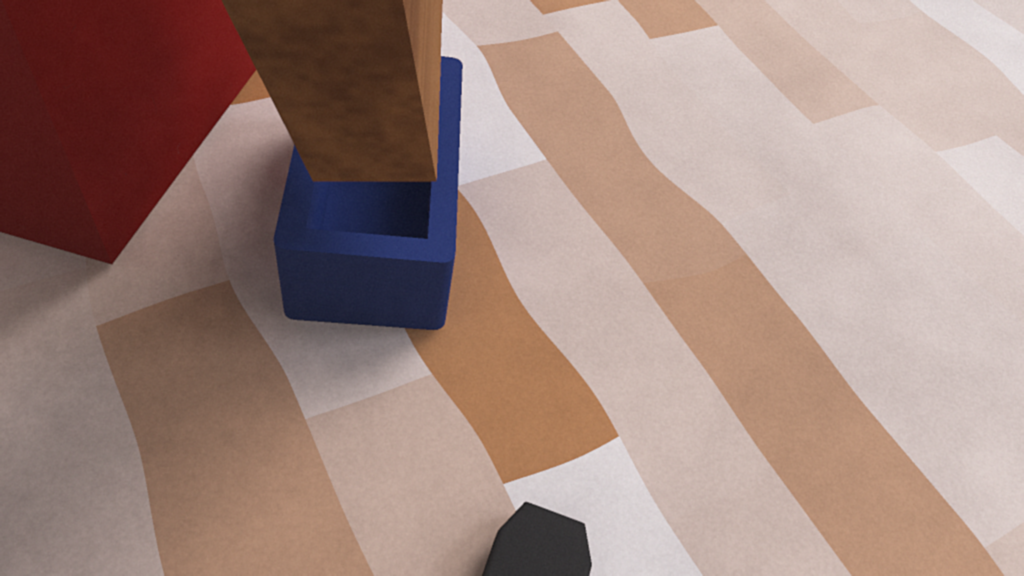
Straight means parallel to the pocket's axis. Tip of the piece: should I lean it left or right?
Left.
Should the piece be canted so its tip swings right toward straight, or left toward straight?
Left
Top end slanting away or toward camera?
toward
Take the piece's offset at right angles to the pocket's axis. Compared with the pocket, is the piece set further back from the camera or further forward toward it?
Further forward
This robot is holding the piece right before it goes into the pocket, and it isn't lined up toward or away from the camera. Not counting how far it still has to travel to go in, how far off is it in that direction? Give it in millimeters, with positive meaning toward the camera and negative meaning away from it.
+1.4 mm
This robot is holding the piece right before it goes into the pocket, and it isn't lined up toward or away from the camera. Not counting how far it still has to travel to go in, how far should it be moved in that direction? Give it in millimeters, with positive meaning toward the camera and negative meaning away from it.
-1.4 mm
